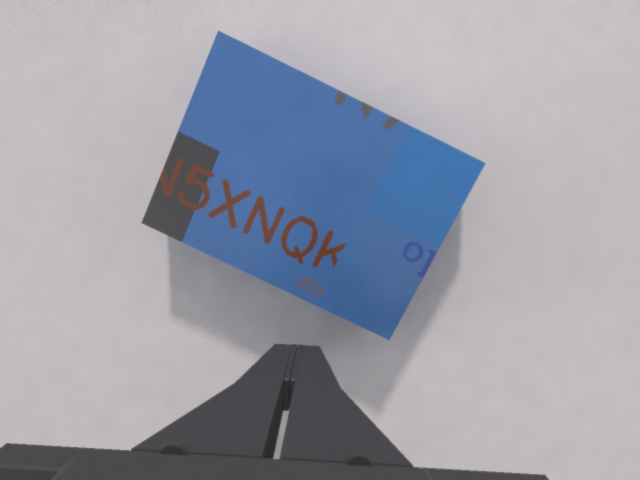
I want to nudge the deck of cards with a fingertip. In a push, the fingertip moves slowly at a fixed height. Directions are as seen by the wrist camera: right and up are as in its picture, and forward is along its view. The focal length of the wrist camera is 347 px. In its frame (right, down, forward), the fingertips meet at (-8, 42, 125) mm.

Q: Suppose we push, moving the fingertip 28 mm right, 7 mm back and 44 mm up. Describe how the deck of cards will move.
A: It slides, and turns counterclockwise by about 30° (seen from above).

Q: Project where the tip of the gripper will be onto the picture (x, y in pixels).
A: (378, 235)

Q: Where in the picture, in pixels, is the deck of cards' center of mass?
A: (310, 193)

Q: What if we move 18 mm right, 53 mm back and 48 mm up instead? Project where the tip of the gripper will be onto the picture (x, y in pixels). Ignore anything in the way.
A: (364, 215)

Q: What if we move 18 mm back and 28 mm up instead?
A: (293, 287)

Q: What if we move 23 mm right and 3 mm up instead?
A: (359, 350)
